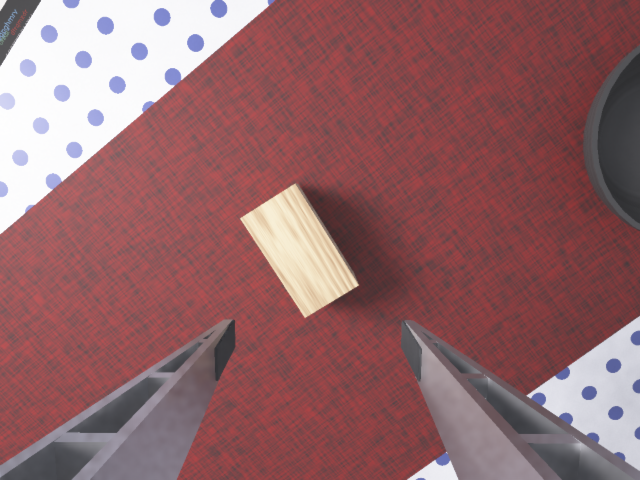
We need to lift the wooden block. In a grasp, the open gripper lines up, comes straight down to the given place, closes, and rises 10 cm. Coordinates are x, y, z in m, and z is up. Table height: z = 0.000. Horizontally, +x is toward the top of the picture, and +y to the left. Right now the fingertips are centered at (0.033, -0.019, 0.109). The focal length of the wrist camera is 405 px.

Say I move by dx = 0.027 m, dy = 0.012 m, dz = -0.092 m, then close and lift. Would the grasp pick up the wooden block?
Yes

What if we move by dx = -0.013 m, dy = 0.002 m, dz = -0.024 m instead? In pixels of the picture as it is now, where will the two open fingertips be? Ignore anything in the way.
(243, 340) and (386, 341)

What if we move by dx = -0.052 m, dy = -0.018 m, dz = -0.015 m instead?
(284, 429) and (430, 430)
